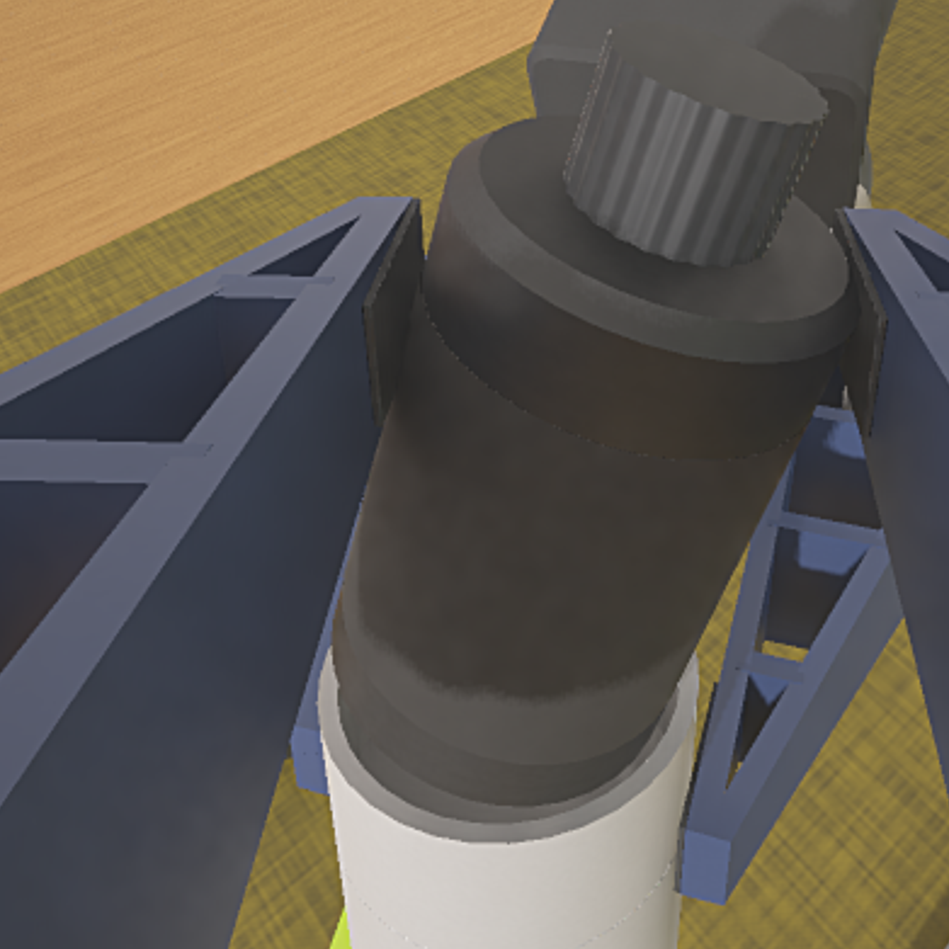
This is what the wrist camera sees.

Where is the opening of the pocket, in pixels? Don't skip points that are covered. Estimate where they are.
(511, 667)
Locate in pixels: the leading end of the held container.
(498, 657)
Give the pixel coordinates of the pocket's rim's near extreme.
(517, 822)
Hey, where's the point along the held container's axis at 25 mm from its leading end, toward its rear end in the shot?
(564, 481)
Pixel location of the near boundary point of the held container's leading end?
(498, 797)
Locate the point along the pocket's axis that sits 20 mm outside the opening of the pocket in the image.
(507, 522)
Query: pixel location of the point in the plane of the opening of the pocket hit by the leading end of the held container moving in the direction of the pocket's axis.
(499, 687)
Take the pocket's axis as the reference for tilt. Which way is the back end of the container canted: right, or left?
It's canted right.
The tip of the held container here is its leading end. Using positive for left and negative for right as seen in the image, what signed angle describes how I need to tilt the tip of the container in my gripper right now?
-15.3°
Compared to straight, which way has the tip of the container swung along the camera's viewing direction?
Away from the camera
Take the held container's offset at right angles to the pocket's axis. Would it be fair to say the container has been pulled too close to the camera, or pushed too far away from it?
pulled
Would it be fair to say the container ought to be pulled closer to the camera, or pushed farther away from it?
pushed
